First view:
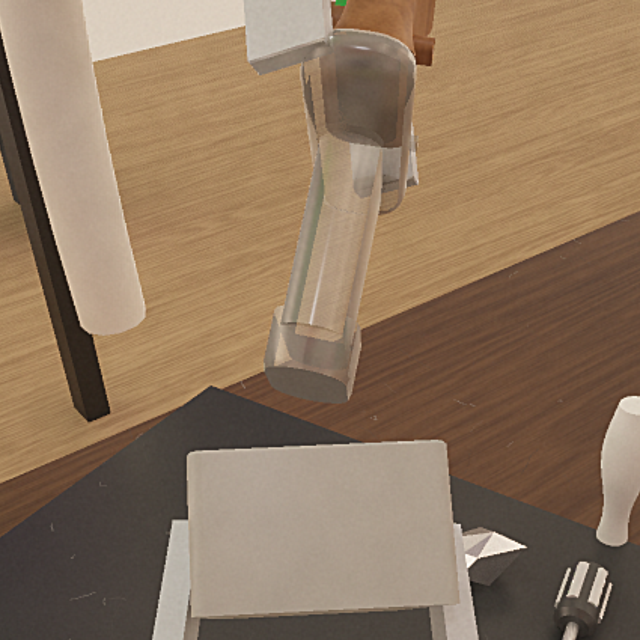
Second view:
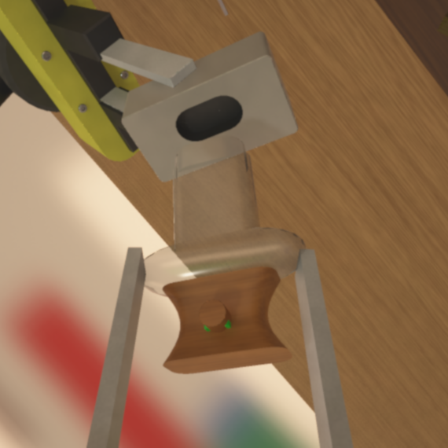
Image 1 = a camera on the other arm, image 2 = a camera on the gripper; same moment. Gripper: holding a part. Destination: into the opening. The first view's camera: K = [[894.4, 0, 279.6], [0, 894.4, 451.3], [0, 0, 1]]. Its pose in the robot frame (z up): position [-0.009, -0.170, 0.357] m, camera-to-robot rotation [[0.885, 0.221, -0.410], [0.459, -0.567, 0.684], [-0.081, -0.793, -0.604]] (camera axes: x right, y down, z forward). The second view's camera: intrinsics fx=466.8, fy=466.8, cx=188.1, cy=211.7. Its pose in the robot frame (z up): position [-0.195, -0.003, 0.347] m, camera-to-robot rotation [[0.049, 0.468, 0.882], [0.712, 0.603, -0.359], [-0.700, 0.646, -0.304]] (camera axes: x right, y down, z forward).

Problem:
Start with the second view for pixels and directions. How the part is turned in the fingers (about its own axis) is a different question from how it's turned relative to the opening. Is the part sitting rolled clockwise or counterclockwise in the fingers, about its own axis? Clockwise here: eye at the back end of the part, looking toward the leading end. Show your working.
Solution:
Across its leading end, its midline runs from [178, 159] to [242, 143]
Square in the fingers, that would run from [176, 153] to [243, 149]
So it's rolled about 17° counterclockwise
Answer: counterclockwise
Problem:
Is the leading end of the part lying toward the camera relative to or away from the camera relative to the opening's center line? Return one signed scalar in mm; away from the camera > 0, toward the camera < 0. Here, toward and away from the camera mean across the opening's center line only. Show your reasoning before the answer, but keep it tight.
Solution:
The second view: leading end at [210, 151], opening at [208, 119]
The first view: leading end at [307, 386], opening at [290, 482]
Let g be the gap along the axis, d the offset away from the second view's camera, and s the offset to the right in the second view
s ≈ 0.0 mm
In the second view it looks 10.7 mm out along the axis: 0.52 g + 0.86 d = 10.7
In the first view it looks 14.8 mm out along the axis: 0.99 g + 0.05 d - 0.14 s = 14.8
Solving: g = 14.8 mm, d = 3.5 mm
Answer: 3.5
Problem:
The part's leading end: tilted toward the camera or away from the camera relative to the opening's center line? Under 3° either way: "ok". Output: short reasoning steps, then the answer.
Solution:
Leading end at [210, 151]
50 mm back along its center line: [221, 289]
If it were straight, that would be at [214, 263]
The difference has a component of 31.1 px away from the camera
At about 2.4 px/mm, that's 31.1 / 2.4 = 13.0 mm
Its back end leans asin(13.0 / 50) = 15° that way, so its leading end points toward the camera
Answer: toward
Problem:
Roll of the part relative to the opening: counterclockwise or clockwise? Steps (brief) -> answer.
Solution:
Across its leading end, its midline runs from [178, 159] to [242, 143]
Matched to the opening, that would run from [180, 161] to [241, 141]
So it's rolled about 6° clockwise
Answer: clockwise
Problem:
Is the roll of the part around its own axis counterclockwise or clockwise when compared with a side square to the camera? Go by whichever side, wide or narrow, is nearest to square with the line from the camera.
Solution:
counterclockwise
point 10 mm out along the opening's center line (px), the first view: [287, 419]
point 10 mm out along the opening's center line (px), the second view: [209, 134]
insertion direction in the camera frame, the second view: [0.01, -0.67, 0.74]
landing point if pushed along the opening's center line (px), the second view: [209, 128]
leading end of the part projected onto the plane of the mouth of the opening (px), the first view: [312, 479]
